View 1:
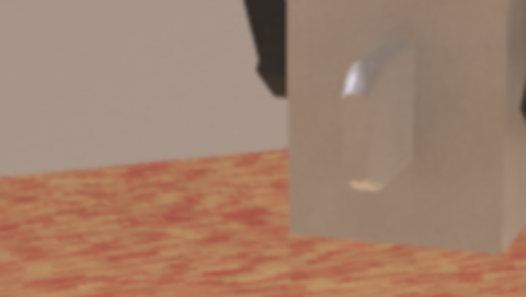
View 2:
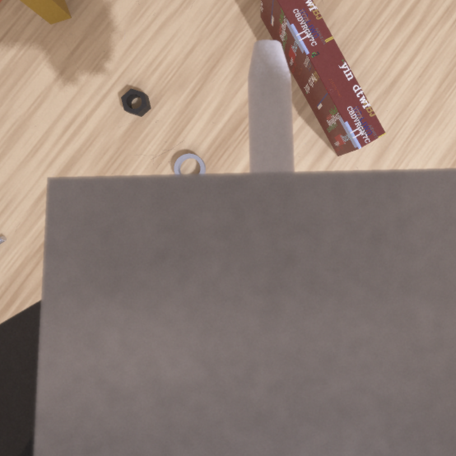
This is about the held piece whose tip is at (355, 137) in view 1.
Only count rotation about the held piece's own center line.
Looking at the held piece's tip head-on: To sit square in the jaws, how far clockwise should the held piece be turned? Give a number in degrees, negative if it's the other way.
3

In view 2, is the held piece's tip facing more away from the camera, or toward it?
Away

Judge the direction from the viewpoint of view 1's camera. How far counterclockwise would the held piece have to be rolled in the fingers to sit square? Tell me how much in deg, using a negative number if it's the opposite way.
-3

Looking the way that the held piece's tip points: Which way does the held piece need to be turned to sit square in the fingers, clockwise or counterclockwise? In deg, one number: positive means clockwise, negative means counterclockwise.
-3
